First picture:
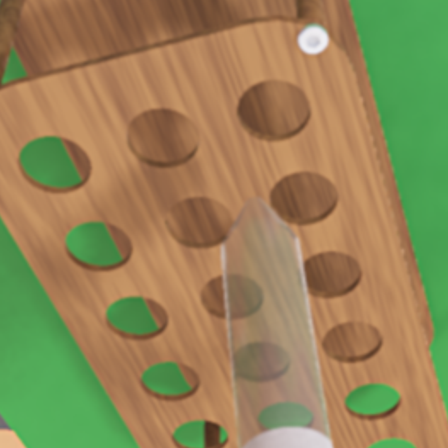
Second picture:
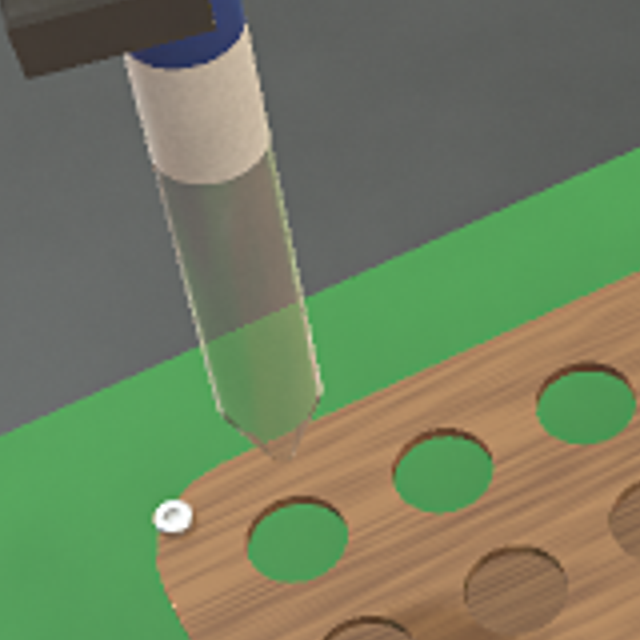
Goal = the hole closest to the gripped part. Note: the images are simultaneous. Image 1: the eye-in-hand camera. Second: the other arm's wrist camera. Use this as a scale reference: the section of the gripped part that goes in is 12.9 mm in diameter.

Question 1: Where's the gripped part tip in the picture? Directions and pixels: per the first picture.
(254, 203)
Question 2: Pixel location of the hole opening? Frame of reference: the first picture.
(273, 111)
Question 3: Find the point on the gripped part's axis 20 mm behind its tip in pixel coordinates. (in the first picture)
(264, 285)
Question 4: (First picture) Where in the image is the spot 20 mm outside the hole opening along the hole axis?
(277, 176)
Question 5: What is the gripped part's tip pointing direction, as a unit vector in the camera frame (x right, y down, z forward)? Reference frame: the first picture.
[-0.12, -0.71, 0.69]
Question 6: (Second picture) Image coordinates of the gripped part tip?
(282, 452)
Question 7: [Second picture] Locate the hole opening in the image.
(296, 538)
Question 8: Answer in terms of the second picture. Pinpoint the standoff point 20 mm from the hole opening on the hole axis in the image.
(270, 453)
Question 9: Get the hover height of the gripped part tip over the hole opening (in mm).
25.2
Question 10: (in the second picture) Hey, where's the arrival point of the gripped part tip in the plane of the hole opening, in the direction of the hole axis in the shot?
(315, 560)
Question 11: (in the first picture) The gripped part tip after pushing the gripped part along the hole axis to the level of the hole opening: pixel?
(252, 120)
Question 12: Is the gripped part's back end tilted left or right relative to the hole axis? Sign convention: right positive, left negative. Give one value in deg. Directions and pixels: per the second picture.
2
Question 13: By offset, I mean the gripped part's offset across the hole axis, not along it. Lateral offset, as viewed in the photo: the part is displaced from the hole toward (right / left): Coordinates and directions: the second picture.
Right
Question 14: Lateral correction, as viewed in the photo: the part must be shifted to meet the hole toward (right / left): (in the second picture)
Left
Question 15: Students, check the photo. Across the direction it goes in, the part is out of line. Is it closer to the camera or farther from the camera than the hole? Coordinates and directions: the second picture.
Closer
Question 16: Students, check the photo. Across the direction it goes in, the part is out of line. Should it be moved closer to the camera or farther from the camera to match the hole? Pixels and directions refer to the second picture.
Farther
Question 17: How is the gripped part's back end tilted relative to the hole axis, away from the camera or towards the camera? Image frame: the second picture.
away
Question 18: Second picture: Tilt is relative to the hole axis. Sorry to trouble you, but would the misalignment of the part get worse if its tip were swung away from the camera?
No
